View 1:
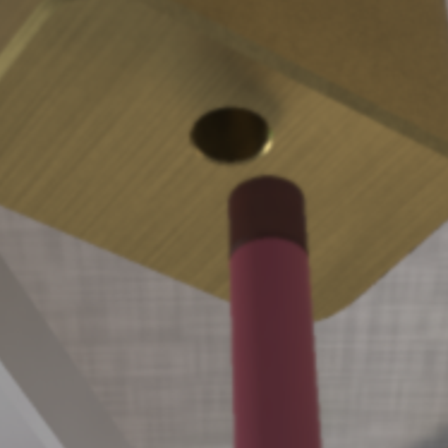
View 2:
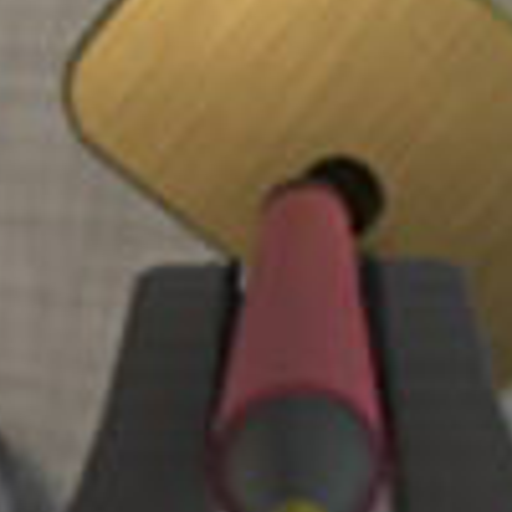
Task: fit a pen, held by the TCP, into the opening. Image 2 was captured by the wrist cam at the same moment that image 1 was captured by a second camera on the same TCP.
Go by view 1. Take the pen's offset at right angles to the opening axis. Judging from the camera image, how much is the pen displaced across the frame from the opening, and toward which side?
3.5 mm toward the right
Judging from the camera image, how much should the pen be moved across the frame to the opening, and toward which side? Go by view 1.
3.5 mm toward the left
